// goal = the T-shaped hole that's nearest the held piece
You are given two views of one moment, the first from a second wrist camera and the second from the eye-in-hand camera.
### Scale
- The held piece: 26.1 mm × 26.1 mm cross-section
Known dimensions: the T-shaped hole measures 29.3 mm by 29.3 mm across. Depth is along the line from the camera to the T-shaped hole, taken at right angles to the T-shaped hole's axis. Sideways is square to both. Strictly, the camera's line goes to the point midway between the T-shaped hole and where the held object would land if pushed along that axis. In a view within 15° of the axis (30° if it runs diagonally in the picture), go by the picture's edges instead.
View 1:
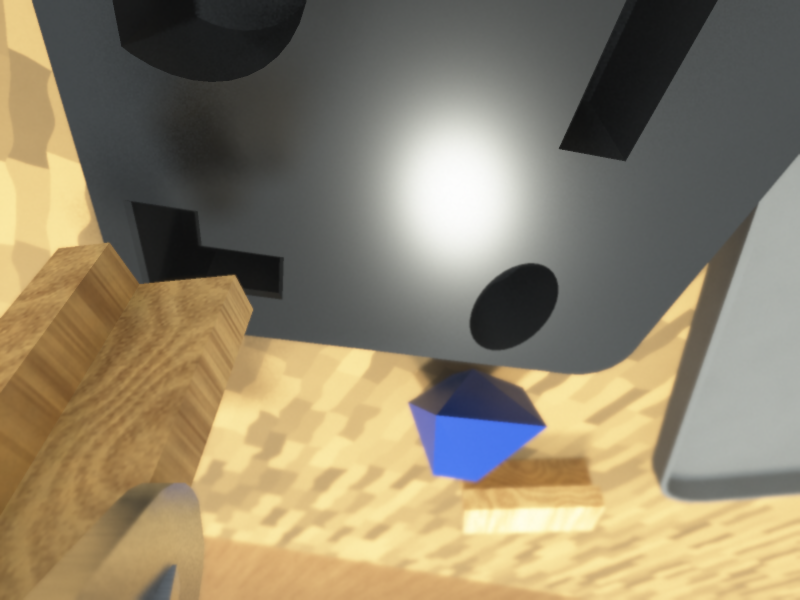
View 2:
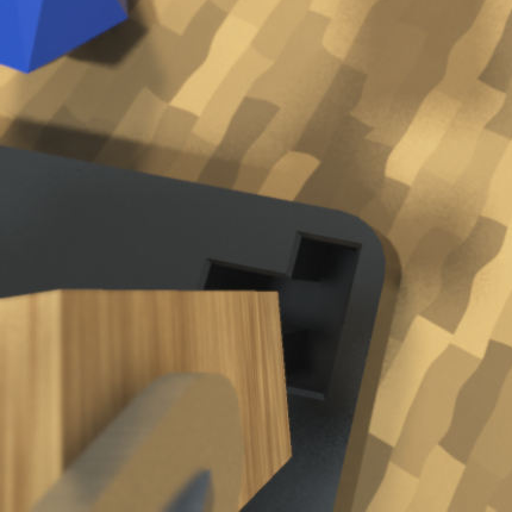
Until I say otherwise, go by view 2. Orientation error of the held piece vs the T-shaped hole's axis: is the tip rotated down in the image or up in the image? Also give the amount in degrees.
1° up

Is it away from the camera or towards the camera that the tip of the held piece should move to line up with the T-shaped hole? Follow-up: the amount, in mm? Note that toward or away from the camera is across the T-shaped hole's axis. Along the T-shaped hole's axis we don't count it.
5 mm towards

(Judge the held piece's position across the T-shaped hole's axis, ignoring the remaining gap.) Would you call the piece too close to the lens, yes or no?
No

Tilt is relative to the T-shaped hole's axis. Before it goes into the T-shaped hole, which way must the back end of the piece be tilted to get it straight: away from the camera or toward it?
The back end must be tilted 2° away from the camera.

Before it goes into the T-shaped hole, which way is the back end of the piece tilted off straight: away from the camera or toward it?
The back end is tilted 2° toward the camera.

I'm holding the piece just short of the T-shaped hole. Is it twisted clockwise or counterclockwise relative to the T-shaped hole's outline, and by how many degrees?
Counterclockwise, 20 degrees.

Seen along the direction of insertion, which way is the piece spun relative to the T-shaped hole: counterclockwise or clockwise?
It's spun counterclockwise.

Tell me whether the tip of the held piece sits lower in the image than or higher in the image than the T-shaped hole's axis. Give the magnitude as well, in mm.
12 mm lower

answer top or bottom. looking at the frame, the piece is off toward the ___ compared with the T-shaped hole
bottom
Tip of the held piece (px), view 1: (173, 299)
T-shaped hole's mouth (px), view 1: (211, 269)
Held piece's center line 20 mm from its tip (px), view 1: (123, 396)
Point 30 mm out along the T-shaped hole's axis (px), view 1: (166, 381)
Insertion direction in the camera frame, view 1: [0.00, -0.71, 0.70]
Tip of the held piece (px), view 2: (203, 385)
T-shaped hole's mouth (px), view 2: (269, 304)
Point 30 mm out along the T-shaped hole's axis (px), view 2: (204, 307)
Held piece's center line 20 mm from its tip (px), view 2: (142, 408)
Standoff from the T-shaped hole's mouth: 22 mm
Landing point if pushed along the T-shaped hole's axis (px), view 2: (251, 369)
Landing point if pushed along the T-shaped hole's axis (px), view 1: (207, 223)
